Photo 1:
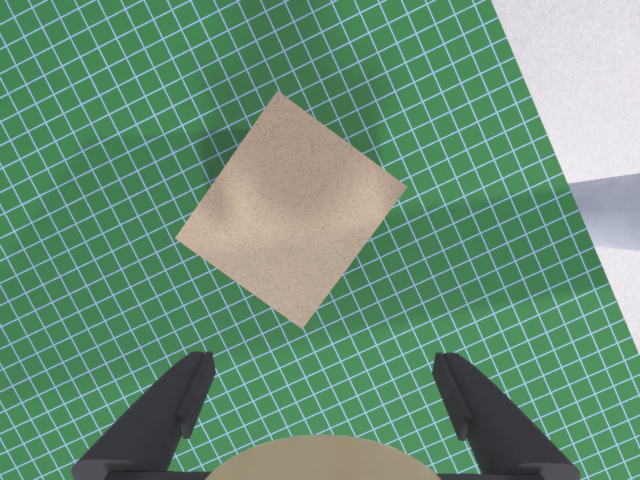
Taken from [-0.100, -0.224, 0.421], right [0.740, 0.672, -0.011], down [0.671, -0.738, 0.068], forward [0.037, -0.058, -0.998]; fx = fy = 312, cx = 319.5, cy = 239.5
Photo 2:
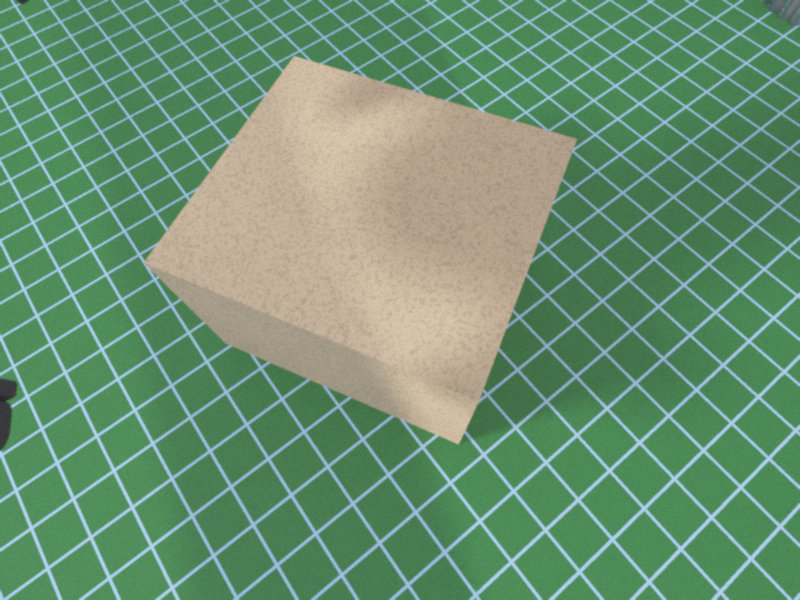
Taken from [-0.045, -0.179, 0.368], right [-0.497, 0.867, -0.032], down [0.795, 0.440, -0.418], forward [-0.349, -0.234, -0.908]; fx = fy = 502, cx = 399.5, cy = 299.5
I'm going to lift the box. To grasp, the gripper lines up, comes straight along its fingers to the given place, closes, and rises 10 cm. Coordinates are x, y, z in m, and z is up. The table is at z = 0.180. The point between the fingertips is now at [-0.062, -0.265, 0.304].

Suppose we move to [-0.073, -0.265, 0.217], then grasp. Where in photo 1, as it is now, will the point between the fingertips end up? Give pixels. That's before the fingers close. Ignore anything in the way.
[312, 290]

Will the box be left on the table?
Yes
